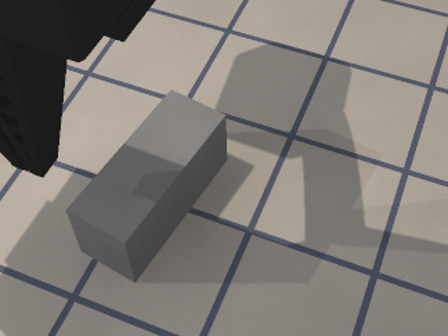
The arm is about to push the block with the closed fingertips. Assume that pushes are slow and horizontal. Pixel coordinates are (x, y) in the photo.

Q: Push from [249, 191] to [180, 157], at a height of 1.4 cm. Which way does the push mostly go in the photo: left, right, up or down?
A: left

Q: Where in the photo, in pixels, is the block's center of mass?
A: [153, 182]

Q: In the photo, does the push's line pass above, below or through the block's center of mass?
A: Above it

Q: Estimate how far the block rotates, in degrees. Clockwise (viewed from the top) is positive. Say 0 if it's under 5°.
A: -29
